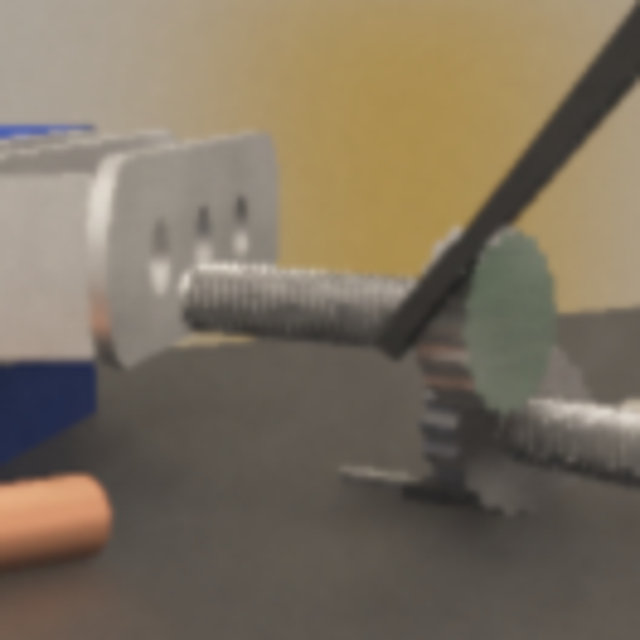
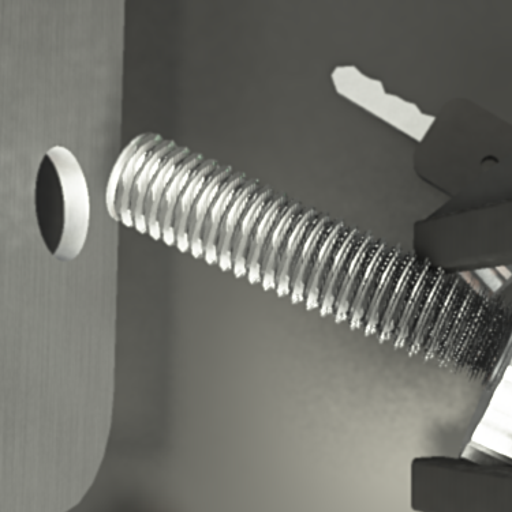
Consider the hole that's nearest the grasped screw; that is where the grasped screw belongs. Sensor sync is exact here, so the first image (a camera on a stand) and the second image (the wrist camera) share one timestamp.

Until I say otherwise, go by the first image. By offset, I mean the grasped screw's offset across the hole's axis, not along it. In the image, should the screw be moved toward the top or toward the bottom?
Top
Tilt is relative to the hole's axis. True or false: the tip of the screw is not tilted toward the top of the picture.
False
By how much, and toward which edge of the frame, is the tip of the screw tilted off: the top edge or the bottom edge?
3° toward the top edge
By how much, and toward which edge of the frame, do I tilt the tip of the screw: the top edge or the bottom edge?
3° toward the bottom edge
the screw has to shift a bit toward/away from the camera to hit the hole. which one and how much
toward, 7.5 mm
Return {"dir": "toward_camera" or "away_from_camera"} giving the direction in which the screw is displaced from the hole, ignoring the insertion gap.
{"dir": "away_from_camera"}
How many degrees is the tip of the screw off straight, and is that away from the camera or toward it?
24°, away from the camera
